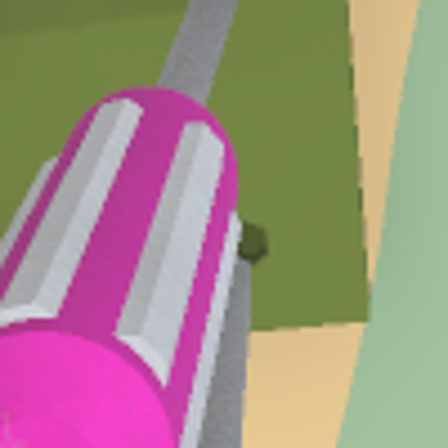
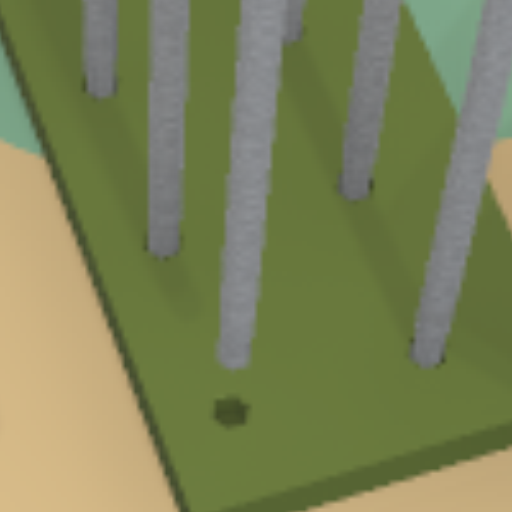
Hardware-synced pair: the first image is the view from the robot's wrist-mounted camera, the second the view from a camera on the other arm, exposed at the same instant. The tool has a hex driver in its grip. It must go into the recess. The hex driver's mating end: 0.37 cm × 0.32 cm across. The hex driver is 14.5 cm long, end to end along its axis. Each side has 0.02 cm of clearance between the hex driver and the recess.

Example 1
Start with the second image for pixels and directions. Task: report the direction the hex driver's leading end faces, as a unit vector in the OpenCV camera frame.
[0.06, 0.39, 0.92]
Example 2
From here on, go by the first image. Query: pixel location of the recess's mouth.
(247, 245)
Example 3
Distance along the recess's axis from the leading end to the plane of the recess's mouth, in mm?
11.6 mm
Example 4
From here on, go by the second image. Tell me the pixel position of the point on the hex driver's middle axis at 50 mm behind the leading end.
(254, 109)
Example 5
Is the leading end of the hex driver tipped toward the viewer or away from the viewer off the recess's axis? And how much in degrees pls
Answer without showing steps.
Away, 1°
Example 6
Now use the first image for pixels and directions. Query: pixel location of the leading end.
(233, 273)
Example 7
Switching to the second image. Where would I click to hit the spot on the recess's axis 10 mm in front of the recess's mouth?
(233, 369)
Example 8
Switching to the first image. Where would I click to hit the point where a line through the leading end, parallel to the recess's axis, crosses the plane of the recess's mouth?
(239, 243)
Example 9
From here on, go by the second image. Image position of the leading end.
(234, 356)
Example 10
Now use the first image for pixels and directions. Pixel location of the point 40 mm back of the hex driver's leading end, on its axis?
(219, 406)
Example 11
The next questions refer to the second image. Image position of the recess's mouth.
(230, 410)
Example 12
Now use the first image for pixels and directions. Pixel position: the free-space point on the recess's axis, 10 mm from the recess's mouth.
(242, 271)
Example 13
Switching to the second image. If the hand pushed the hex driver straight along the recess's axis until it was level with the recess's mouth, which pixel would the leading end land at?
(230, 404)
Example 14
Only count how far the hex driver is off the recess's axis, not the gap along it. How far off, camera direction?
0.7 mm too far from the camera.
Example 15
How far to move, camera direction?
0.7 mm toward the camera.
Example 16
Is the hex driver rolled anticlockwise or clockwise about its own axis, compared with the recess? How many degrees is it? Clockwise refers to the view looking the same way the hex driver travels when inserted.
Clockwise, 1°
